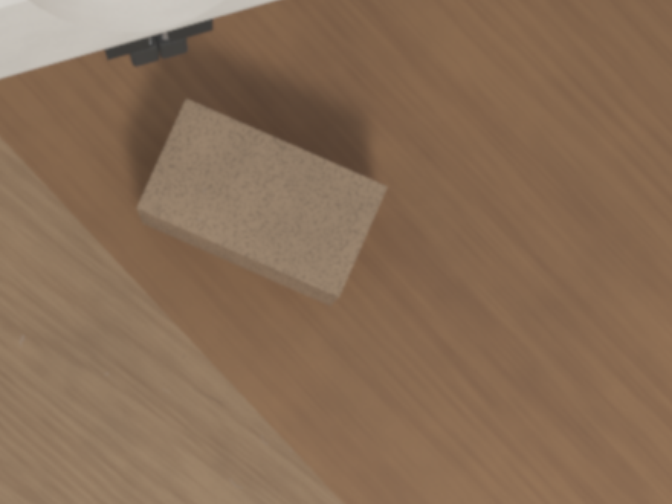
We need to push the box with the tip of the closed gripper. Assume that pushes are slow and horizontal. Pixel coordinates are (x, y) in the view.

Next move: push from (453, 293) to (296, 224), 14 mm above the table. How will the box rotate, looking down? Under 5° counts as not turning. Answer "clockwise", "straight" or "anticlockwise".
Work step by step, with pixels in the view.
In the view, it goes mostly left.
The center of mass is at (260, 205).
The push's line passes through the center of mass.
Pushing left, through the center of mass, slides it with almost no turn.
Answer: straight
